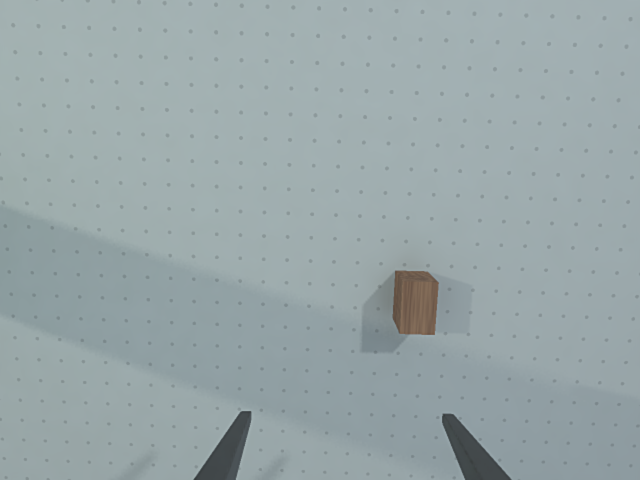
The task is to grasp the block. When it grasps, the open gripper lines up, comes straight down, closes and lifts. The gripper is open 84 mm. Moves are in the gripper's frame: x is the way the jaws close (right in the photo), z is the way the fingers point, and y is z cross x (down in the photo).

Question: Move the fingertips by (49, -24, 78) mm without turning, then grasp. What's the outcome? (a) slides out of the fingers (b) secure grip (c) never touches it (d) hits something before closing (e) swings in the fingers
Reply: b
